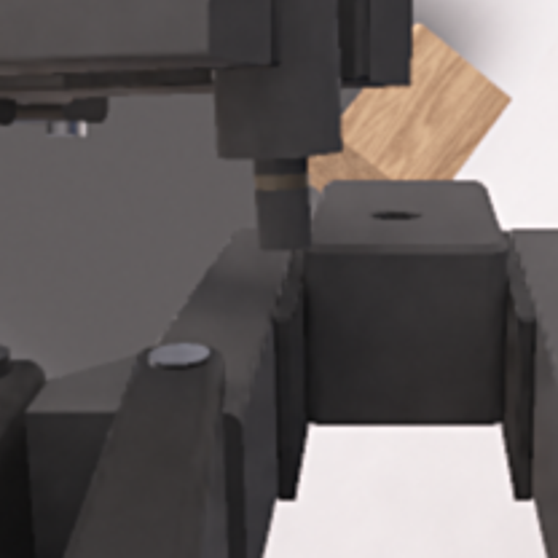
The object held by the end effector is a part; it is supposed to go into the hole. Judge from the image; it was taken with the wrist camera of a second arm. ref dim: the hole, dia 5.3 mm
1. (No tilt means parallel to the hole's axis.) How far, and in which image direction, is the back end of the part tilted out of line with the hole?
2° to the left
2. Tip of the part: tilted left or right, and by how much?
Right by 2°
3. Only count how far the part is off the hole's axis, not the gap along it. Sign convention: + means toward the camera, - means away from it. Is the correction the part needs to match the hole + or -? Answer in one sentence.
The correction is -.
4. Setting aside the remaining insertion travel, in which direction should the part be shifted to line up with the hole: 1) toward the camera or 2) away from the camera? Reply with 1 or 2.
2
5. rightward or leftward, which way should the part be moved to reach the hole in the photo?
rightward
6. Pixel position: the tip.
x=285, y=247
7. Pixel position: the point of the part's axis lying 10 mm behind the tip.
x=279, y=129
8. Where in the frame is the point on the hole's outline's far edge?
x=394, y=209
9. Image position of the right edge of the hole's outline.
x=420, y=214
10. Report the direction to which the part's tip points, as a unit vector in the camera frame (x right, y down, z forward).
[0.04, 0.99, 0.13]
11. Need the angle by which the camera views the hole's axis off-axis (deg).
78 degrees
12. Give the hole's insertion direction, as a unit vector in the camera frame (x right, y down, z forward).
[0.00, 0.98, 0.21]
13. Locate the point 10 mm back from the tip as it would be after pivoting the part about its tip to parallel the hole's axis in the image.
x=282, y=130
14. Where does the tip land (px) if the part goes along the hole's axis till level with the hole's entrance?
x=286, y=287
